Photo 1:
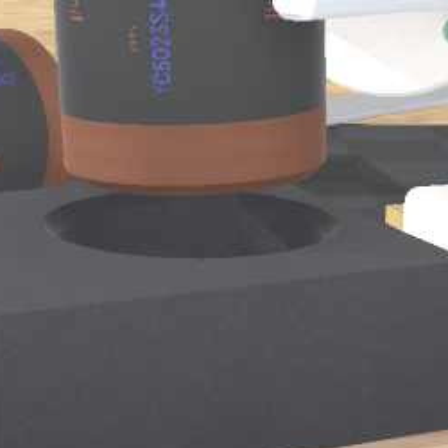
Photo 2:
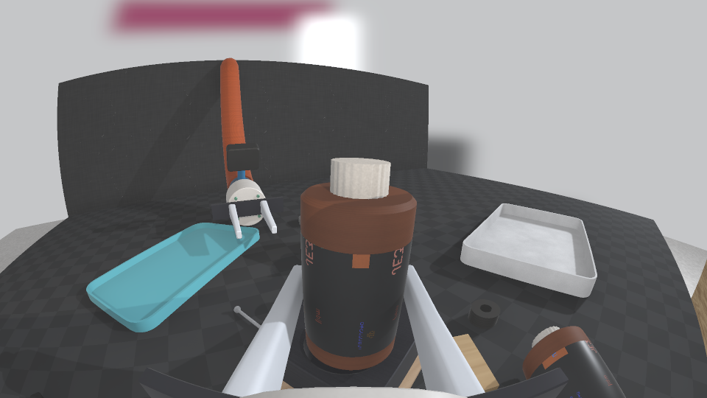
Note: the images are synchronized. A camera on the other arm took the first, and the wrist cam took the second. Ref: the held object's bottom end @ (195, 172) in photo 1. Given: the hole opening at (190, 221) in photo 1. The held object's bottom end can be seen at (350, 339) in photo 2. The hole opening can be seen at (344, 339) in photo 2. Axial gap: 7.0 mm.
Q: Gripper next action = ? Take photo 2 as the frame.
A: Tilt the held object's upper end 2.9° left, pivoting on its leading end. Move the held object 3 mm left and 6 mm away from the camera. Then push it straight in.
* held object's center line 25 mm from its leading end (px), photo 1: (190, 22)
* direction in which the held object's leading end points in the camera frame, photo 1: [0.02, 0.94, 0.35]
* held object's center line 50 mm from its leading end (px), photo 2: (355, 255)
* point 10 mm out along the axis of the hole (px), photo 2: (344, 327)
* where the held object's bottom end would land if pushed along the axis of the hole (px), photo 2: (350, 347)
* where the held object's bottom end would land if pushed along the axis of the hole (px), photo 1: (195, 212)
